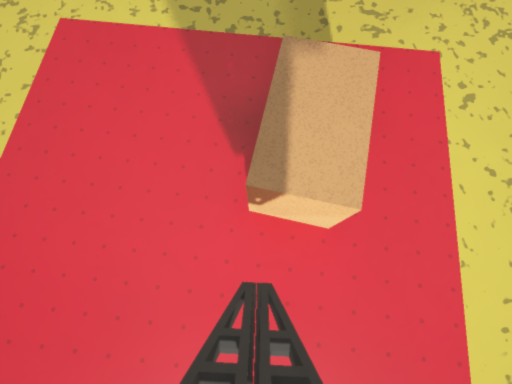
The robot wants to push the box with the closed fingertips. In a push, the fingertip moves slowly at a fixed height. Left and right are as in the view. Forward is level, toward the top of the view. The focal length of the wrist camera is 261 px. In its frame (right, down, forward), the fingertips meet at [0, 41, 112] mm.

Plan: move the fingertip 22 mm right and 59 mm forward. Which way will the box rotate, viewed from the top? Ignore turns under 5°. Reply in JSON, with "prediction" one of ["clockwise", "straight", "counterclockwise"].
{"prediction": "straight"}

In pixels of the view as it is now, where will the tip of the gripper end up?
[300, 160]

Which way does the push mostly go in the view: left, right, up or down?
up

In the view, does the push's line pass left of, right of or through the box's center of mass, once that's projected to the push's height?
Through it
